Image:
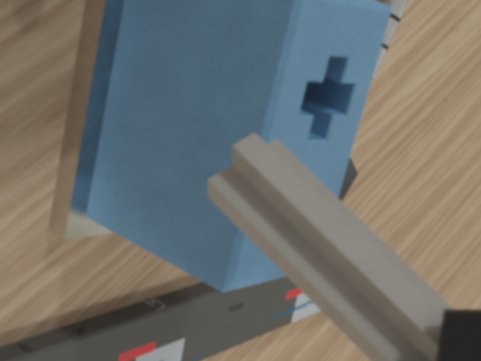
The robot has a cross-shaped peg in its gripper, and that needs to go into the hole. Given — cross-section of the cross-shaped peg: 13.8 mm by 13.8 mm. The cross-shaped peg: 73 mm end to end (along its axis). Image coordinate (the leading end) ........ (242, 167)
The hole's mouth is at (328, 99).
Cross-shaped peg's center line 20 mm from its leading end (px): (327, 250)
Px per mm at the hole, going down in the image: 5.6
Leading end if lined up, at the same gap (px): (351, 109)
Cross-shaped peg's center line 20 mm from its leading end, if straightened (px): (343, 216)
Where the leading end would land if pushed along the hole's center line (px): (218, 155)
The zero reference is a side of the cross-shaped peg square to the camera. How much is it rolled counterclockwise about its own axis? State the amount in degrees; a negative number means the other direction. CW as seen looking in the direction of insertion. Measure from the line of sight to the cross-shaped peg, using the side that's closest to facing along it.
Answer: -28
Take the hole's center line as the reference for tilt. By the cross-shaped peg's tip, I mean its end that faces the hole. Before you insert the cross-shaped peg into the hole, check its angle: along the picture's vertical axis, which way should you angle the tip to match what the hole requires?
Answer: Down
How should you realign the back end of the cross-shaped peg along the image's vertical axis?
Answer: Tilt it up
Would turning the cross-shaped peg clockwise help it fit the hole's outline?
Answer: Yes.
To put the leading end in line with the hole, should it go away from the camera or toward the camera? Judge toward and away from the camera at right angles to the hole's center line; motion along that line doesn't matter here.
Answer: Away
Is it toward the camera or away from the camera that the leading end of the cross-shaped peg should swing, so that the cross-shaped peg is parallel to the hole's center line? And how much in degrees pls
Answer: 4 degrees away
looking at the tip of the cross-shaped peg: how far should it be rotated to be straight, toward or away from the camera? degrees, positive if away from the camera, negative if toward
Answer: +4°
